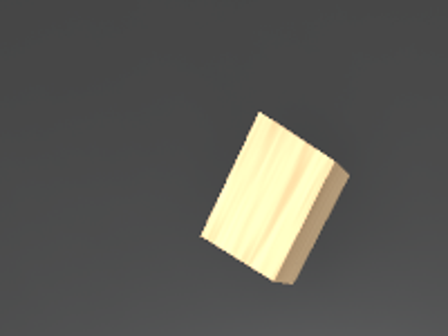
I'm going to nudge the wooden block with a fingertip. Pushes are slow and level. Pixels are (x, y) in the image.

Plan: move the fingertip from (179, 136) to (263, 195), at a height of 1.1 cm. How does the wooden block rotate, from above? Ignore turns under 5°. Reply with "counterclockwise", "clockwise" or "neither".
neither
